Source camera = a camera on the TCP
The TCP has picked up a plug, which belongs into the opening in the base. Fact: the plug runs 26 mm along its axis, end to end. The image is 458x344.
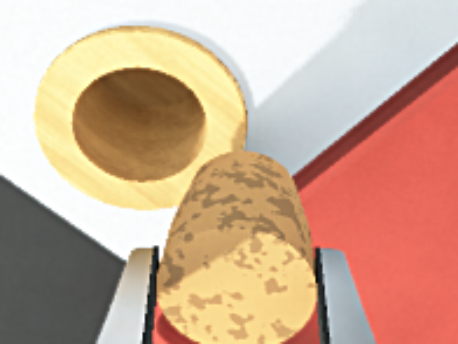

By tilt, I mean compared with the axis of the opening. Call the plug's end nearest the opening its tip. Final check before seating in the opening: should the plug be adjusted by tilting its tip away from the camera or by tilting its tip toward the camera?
It should be adjusted by tilting its tip 2° toward the camera.
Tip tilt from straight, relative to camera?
2° away from the camera.
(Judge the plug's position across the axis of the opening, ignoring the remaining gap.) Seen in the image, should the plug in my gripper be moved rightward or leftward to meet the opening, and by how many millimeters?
Leftward, 18 mm
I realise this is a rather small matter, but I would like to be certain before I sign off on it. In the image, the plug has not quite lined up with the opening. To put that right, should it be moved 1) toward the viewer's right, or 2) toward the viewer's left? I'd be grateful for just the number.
2
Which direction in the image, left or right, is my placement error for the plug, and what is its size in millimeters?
Right, 18 mm
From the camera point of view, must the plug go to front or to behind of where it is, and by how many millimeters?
To front, 9 mm
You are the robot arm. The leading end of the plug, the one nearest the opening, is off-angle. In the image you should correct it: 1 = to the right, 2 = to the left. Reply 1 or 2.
2
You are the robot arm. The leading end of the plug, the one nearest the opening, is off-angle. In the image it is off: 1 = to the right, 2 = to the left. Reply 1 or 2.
1
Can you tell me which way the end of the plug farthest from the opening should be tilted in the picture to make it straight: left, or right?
Right
